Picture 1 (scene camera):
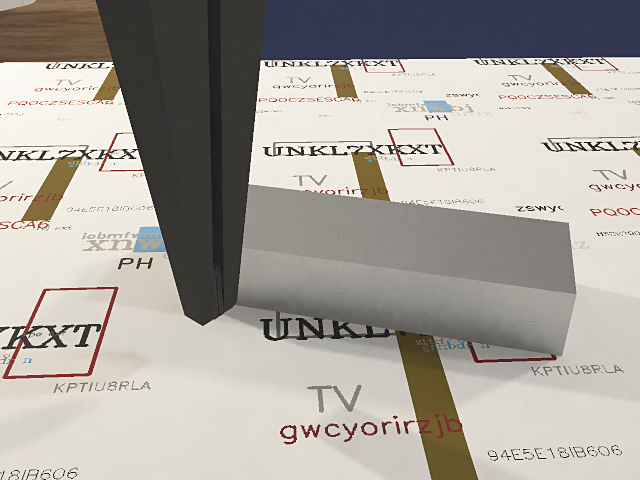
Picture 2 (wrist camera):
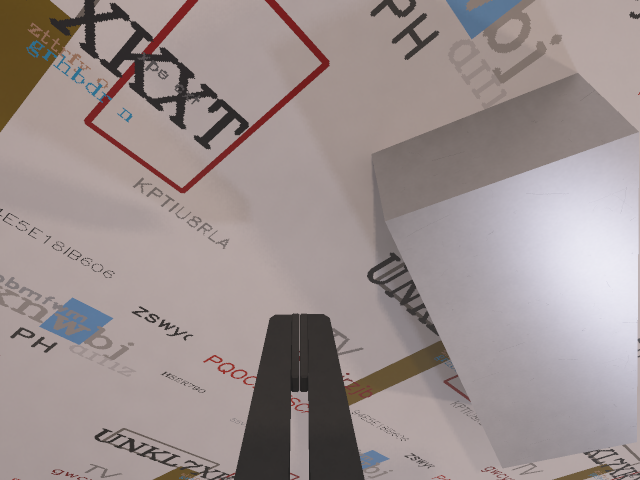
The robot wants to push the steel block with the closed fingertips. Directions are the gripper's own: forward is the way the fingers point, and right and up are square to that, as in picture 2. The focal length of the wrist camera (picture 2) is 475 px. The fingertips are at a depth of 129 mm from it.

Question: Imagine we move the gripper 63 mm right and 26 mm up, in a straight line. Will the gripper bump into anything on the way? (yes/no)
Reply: yes

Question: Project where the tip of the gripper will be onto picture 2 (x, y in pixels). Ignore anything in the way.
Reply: [561, 252]

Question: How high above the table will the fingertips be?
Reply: 21 mm
